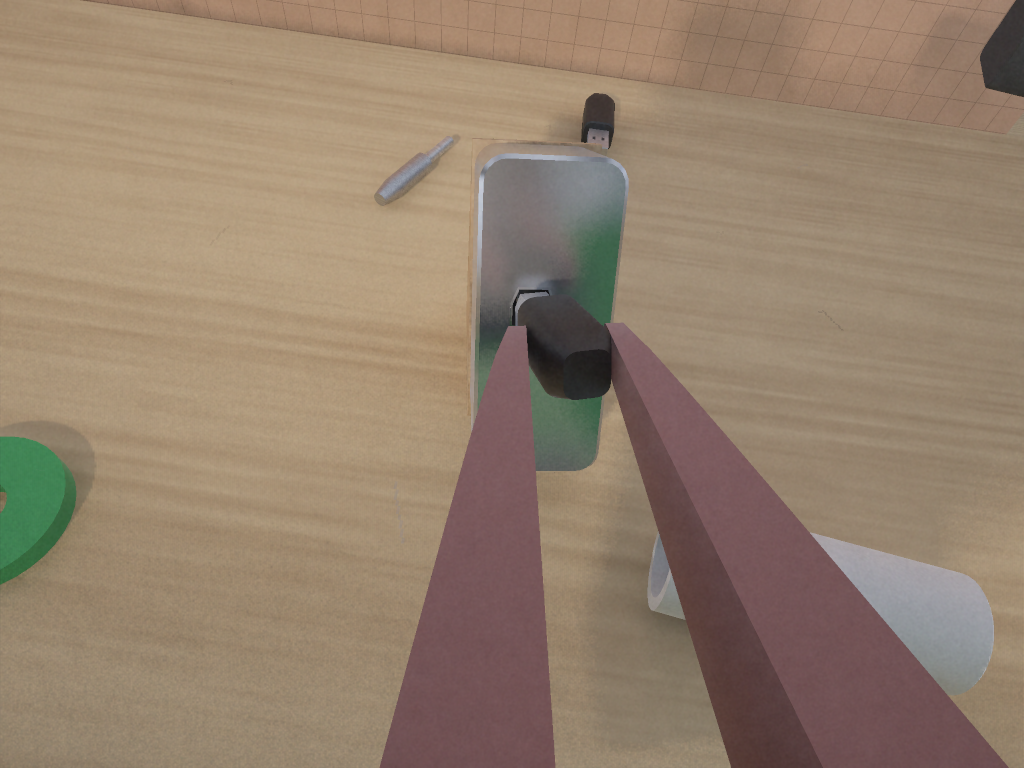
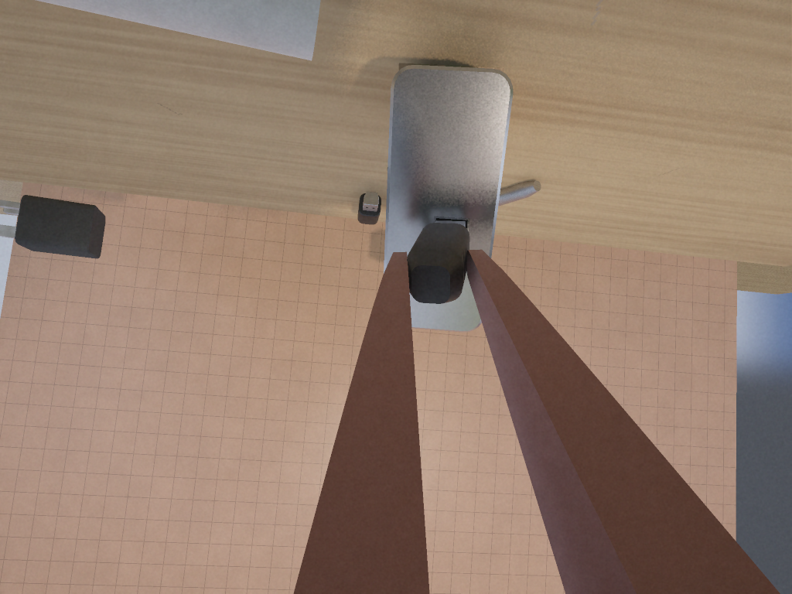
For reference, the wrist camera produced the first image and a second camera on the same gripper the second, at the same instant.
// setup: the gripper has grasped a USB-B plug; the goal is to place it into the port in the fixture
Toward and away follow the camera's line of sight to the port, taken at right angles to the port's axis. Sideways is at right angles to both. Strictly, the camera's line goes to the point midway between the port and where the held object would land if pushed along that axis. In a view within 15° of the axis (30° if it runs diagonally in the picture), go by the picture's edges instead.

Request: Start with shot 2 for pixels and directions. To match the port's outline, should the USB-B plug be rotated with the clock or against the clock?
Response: with
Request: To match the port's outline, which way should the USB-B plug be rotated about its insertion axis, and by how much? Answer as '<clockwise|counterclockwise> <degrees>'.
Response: clockwise 4.5
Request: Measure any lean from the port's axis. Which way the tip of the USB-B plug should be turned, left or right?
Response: It should be turned to the left.
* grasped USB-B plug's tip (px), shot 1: (533,309)
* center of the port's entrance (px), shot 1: (532,307)
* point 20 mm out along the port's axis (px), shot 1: (544,339)
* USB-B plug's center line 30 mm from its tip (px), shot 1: (574,359)
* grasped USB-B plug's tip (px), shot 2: (450,233)
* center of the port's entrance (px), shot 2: (450,233)
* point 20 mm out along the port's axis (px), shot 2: (452,257)
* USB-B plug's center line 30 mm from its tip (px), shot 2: (435,272)
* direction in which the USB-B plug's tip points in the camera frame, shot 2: [0.21, -0.40, 0.89]
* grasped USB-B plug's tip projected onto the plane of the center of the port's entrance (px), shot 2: (450,232)
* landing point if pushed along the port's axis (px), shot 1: (532,308)
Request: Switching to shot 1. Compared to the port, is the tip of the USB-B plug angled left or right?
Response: Left.
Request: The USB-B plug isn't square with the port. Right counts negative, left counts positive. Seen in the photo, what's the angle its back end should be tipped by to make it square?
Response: 7.2°
